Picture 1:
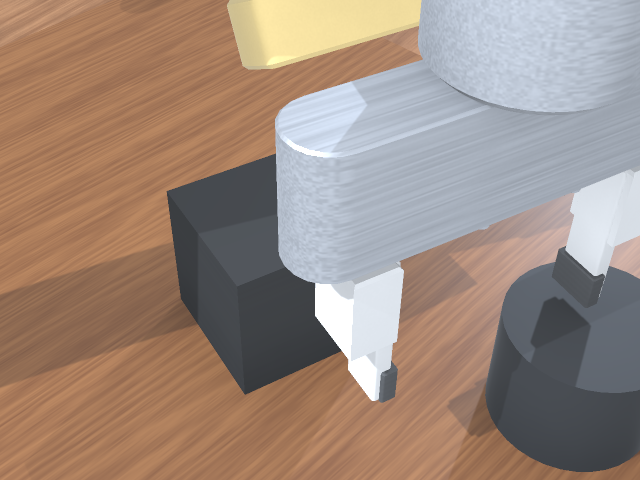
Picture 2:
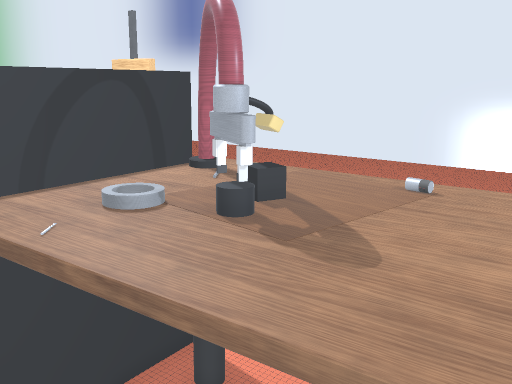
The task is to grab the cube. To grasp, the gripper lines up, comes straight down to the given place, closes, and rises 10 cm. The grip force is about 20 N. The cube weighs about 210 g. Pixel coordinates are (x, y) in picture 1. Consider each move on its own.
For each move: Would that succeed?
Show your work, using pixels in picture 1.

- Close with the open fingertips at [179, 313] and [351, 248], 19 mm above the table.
Way in: clear.
The fingers overlap it by 42 mm from their tips.
Width at the pads: 61 mm
Once gripped, the pads press on it head-on.
Weight: about 210 g
Center of mass: [273, 266], 4 mm horizontally from the middle of where it's gripped
The pads can hold that.
Answer: Yes

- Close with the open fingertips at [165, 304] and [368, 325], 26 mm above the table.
Way in: clear.
The fingers overlap it by 36 mm from their tips.
They meet a corner or a slope.
That's too steep for friction to hold.
Answer: No

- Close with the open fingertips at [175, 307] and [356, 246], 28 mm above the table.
Way in: clear.
The fingers overlap it by 33 mm from their tips.
Width at the pads: 61 mm
Once gripped, the pads press on it head-on.
Weight: about 210 g
Center of mass: [273, 266], 2 mm horizontally from the middle of where it's gripped
The pads can hold that.
Answer: Yes

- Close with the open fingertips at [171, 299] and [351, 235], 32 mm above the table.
Way in: clear.
The fingers overlap it by 29 mm from their tips.
Width at the pads: 61 mm
Once gripped, the pads press on it head-on.
Weight: about 210 g
Center of mass: [273, 266], 1 mm horizontally from the middle of where it's gripped
The pads can hold that.
Answer: Yes

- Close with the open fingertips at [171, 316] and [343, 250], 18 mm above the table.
Way in: clear.
The fingers overlap it by 43 mm from their tips.
Width at the pads: 61 mm
Once gripped, the pads press on it head-on.
Weight: about 210 g
Center of mass: [273, 266], 6 mm horizontally from the middle of where it's gripped
The pads can hold that.
Answer: Yes

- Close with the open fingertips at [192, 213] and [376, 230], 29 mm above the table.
Way in: clear.
The fingers overlap it by 32 mm from their tips.
They meet a corner or a slope.
That's too steep for friction to hold.
Answer: No
